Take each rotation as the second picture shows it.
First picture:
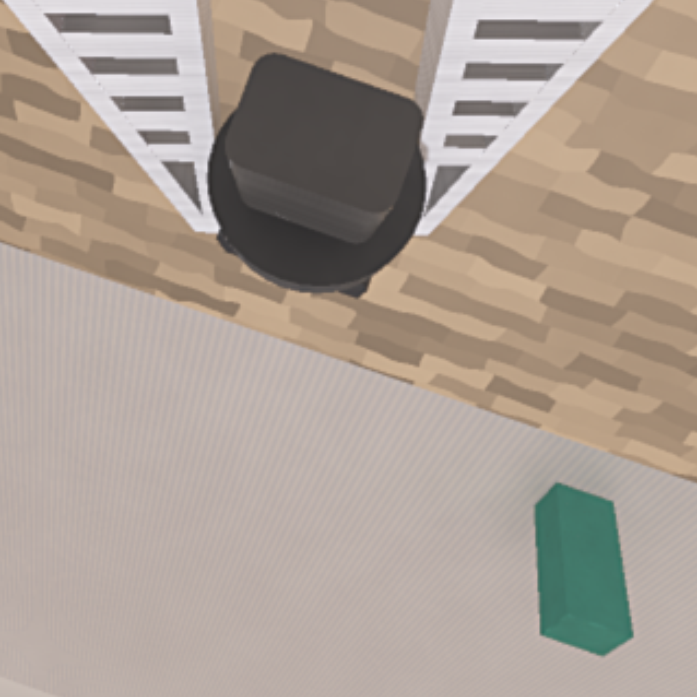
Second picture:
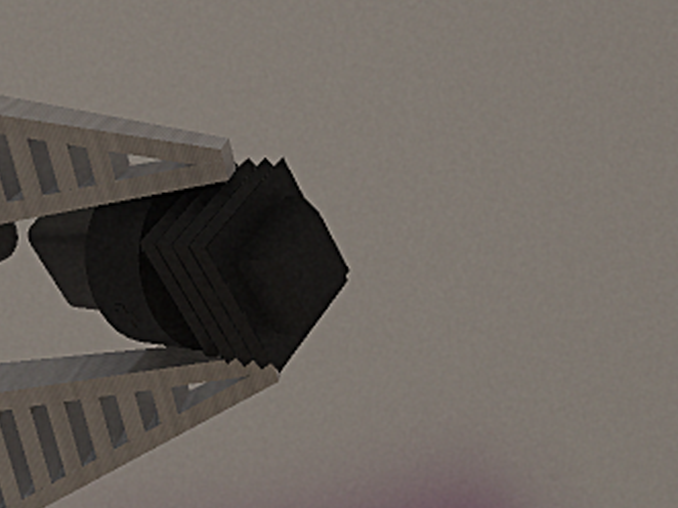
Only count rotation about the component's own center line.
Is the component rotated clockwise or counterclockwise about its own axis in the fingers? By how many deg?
Counterclockwise, 18.8°
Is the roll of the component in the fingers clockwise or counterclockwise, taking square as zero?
Counterclockwise
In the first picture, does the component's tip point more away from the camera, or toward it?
Away
